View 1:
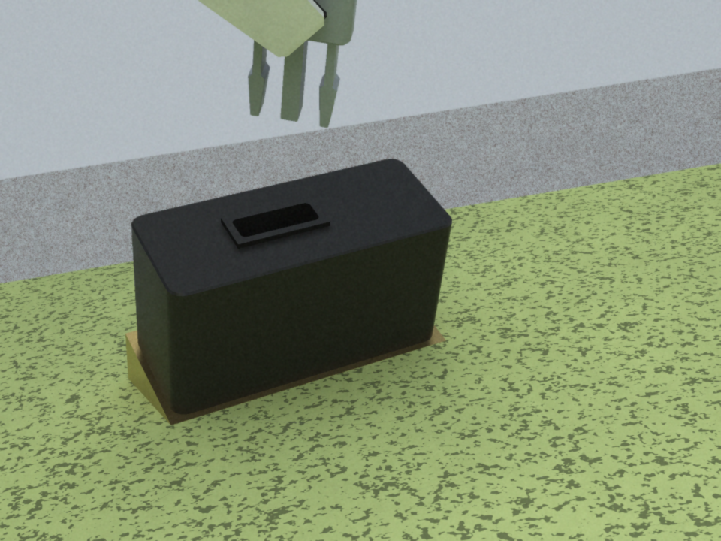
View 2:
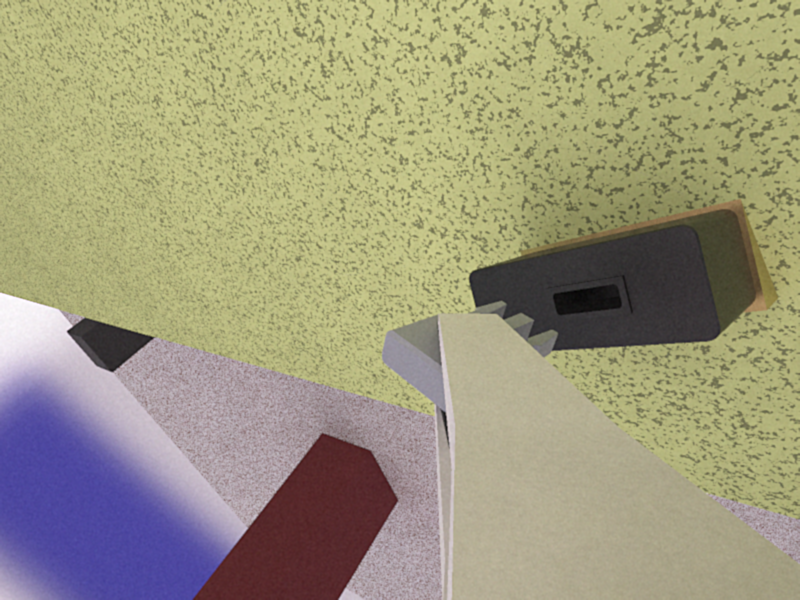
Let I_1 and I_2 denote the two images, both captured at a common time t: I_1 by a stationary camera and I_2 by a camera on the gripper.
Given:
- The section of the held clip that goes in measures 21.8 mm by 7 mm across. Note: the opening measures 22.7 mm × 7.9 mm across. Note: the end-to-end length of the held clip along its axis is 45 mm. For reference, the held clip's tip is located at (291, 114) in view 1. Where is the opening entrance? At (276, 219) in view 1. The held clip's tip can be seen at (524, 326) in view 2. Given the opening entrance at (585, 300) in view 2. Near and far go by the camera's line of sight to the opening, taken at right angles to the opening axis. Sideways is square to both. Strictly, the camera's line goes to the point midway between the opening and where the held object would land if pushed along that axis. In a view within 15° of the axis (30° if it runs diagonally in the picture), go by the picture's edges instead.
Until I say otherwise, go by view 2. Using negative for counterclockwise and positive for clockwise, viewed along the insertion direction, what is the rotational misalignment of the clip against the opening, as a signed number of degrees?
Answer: +34.9°

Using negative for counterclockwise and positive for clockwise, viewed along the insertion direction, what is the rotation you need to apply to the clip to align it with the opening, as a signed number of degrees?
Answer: -34.9°

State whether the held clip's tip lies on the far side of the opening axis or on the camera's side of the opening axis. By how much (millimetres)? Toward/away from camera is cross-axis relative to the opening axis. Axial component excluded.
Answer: Far side, 2.6 mm

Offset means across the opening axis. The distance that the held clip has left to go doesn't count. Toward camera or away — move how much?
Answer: 2.6 mm toward the camera.

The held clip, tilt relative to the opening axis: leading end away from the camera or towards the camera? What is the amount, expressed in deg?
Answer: Towards, 0.3 deg

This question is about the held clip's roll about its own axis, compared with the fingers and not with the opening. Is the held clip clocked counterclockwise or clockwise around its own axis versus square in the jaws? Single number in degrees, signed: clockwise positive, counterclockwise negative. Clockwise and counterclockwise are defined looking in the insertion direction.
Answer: +11.9

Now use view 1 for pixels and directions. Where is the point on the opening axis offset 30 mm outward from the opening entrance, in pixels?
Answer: (280, 125)

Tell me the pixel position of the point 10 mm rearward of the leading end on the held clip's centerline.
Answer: (294, 79)

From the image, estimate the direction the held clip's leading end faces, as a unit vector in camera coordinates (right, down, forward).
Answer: [-0.10, 0.75, 0.66]

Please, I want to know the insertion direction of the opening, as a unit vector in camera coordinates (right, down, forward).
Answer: [-0.09, 0.76, 0.65]

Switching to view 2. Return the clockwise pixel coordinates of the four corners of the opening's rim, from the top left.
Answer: (551, 293), (617, 283), (623, 308), (557, 315)

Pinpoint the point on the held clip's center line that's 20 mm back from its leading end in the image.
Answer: (483, 344)

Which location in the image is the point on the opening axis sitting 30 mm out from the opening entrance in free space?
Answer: (538, 323)

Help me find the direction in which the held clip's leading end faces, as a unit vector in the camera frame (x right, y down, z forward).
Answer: [0.72, -0.19, 0.66]

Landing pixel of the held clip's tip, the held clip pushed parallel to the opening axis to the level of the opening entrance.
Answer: (577, 301)

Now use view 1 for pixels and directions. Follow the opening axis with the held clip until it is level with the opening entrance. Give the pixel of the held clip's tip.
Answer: (285, 217)

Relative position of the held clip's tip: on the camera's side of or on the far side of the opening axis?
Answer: Far side

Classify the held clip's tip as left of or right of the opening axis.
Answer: Right
